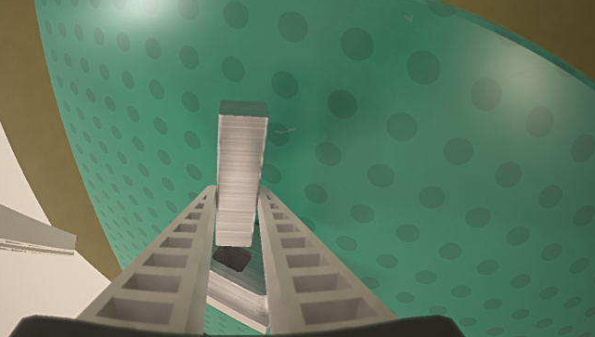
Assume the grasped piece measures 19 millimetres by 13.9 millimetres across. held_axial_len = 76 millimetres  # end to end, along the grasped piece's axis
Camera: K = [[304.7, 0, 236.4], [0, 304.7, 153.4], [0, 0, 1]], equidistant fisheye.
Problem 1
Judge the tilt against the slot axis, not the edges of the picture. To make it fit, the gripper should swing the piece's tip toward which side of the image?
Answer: Right
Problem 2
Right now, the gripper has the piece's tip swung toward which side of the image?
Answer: Left
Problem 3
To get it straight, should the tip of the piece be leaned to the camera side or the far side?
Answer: Lean it 3° to the far side.
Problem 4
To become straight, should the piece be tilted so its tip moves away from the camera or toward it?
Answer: It should be tilted so its tip moves away from the camera.
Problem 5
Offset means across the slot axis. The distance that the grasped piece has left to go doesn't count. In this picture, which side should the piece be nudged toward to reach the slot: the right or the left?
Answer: It should be nudged toward the left.
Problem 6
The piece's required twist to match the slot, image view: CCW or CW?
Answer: CW
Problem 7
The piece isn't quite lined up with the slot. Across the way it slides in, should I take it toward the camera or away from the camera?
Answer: away
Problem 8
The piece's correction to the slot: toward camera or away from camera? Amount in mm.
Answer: Away from camera, 2.0 mm.
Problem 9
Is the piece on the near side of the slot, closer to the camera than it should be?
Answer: Yes
